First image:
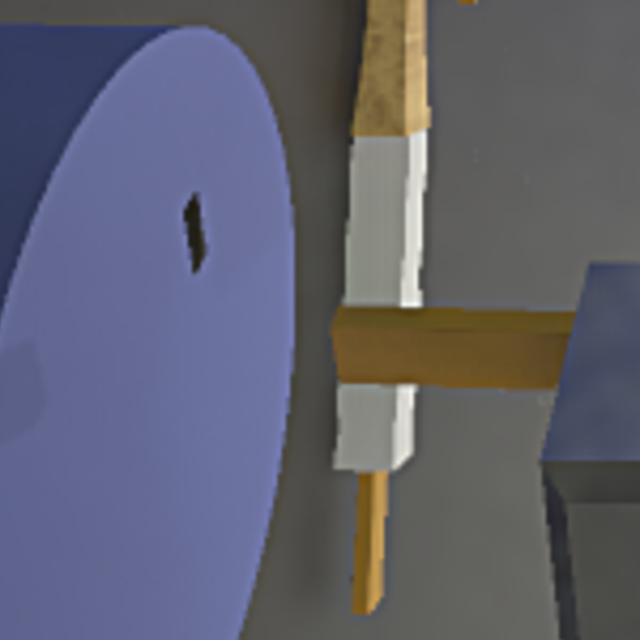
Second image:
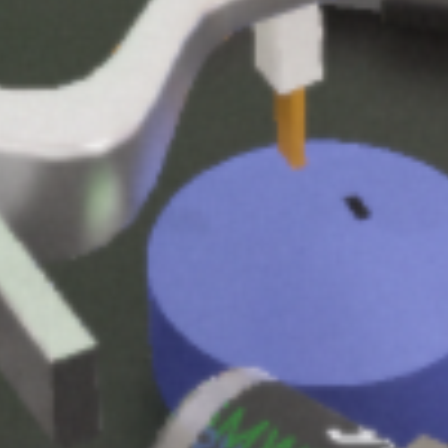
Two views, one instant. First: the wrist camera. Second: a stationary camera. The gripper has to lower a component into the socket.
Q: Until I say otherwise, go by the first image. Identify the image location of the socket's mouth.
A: (195, 233)
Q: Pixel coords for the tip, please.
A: (339, 343)
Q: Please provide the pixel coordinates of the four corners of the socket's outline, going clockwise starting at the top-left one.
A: (196, 191), (206, 253), (194, 274), (184, 211)
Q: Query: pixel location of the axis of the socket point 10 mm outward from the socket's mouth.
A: (345, 235)
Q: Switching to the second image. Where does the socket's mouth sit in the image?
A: (357, 207)
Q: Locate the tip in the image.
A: (291, 158)
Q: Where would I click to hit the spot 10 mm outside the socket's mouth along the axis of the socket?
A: (358, 153)
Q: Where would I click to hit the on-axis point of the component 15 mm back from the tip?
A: (288, 73)
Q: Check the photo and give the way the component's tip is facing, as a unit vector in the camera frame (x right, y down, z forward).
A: [-0.04, 0.58, 0.82]
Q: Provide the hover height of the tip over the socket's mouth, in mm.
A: 13
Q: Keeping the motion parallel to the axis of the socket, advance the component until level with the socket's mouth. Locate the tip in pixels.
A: (292, 228)
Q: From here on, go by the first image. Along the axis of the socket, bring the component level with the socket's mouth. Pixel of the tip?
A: (132, 340)
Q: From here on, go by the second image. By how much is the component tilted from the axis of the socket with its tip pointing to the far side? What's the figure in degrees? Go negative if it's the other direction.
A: 0.7
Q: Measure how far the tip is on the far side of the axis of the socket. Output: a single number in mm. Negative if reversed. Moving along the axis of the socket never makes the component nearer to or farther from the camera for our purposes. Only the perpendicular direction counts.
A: -5
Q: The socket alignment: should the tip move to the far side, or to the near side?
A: far side
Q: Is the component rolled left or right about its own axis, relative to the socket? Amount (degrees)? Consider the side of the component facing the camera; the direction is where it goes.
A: Unclear from this view: probably between 18.0 degrees left and 14.0 degrees right. I'd look again from closer, or from another side.
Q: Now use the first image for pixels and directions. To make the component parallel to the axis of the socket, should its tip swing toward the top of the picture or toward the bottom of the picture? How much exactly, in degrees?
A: 0.9 degrees down
